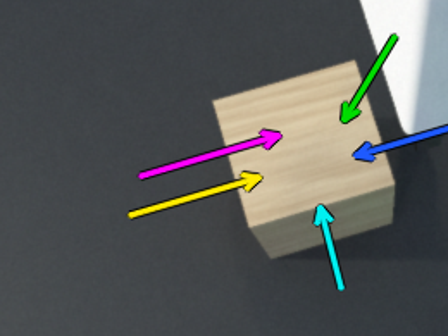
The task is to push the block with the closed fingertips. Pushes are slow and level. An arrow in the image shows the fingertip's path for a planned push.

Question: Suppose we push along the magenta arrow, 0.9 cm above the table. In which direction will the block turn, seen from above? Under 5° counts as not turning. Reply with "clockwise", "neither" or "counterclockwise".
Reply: clockwise
